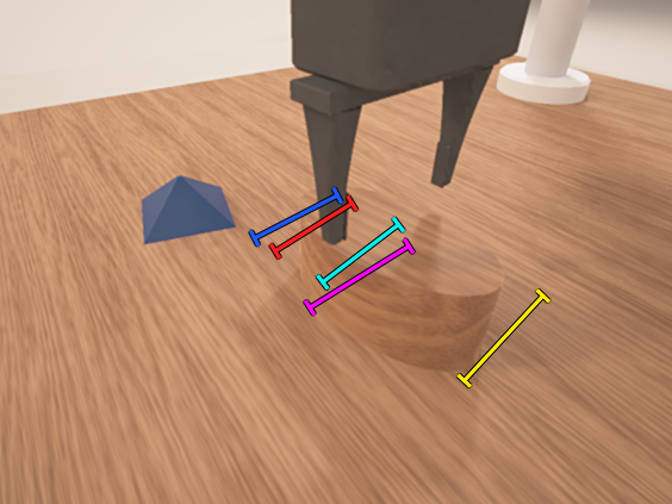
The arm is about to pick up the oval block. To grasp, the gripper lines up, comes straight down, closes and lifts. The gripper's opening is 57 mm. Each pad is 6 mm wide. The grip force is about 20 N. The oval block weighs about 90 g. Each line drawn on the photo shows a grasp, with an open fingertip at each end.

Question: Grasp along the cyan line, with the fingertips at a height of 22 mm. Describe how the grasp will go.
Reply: It's held firmly, and lifts cleanly.
